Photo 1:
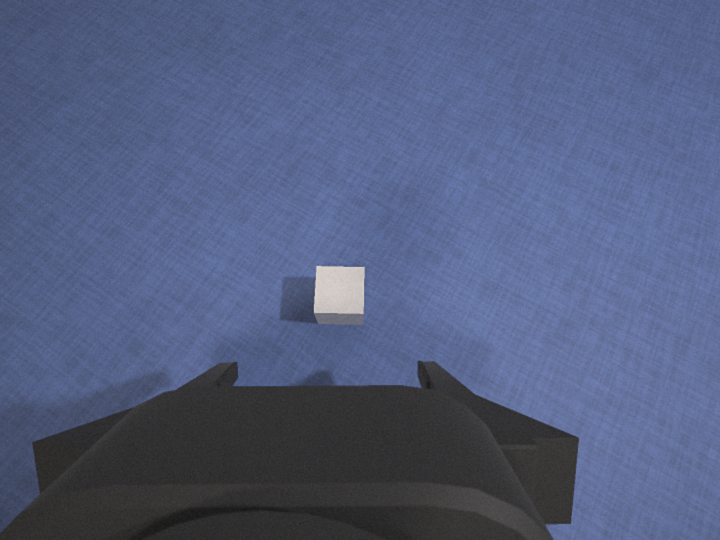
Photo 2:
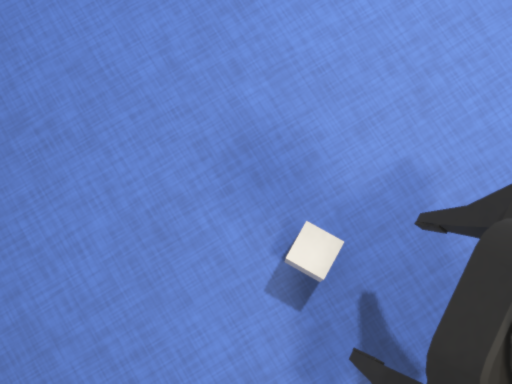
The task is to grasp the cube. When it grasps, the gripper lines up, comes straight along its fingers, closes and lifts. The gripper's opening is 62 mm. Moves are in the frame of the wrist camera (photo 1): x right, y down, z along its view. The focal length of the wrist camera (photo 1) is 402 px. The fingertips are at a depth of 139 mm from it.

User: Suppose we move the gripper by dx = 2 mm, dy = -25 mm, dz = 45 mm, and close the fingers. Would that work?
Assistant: Yes.

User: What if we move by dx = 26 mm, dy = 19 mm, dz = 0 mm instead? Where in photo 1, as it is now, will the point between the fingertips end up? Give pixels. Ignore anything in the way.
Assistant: (403, 423)

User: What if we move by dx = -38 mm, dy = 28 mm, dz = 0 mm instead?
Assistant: (217, 449)

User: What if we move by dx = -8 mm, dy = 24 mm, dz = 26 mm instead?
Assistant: (312, 411)

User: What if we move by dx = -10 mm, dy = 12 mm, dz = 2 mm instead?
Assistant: (300, 400)

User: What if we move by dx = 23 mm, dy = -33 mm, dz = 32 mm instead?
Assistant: (387, 272)
